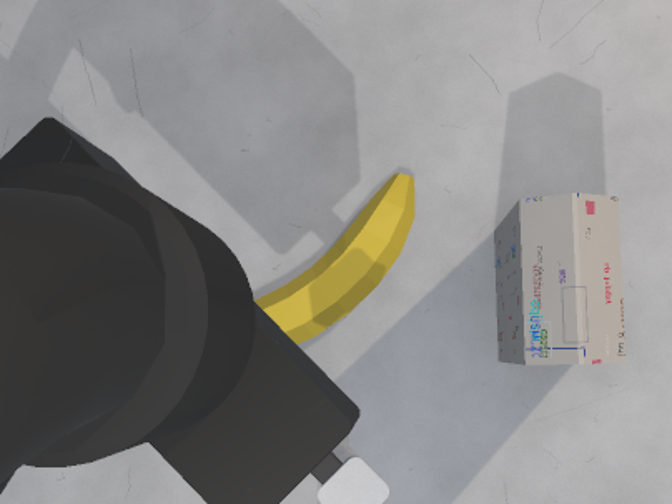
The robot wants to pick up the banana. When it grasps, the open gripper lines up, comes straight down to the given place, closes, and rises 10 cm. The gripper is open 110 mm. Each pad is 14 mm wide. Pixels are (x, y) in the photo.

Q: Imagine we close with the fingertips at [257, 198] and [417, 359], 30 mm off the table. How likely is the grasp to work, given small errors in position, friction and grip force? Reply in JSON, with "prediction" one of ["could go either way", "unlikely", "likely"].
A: {"prediction": "unlikely"}
